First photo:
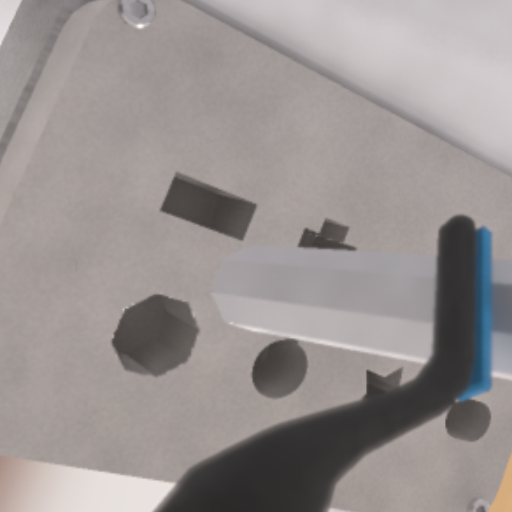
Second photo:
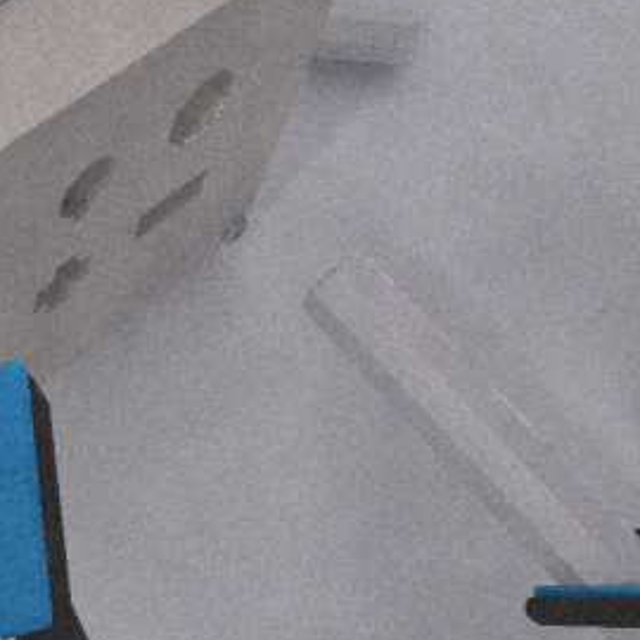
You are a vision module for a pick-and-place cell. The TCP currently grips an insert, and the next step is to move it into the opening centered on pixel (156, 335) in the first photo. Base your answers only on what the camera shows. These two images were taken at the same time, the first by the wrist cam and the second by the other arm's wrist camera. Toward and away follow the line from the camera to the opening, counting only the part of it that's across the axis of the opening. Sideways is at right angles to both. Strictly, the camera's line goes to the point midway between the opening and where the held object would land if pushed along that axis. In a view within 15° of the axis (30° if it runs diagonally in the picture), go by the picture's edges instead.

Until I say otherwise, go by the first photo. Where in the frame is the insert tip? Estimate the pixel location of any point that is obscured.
(249, 287)
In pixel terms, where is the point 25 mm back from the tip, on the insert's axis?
(340, 298)
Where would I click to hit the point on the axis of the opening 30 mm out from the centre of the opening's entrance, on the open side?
(219, 377)
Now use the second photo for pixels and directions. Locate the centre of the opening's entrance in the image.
(202, 107)
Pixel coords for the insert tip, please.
(330, 277)
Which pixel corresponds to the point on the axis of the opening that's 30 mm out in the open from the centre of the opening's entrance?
(348, 222)
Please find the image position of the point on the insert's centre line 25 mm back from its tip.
(444, 397)
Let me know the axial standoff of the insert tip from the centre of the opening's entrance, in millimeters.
30.8
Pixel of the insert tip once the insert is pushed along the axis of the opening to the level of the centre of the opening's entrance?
(188, 162)
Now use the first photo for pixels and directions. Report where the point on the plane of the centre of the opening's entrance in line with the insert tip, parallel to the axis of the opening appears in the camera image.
(181, 258)
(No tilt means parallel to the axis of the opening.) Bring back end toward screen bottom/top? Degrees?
Toward screen bottom, 8°
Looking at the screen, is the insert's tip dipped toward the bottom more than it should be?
Yes
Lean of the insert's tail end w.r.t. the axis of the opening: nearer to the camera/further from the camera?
Further
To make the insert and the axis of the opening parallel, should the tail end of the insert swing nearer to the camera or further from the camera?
Nearer
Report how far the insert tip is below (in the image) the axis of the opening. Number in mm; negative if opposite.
-14.4
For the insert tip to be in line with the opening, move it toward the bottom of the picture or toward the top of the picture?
Down
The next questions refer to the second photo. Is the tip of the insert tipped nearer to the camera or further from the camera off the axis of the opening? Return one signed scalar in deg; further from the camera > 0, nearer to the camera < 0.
-4
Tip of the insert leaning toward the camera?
Yes
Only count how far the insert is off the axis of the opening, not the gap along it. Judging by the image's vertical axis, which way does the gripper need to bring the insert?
Up
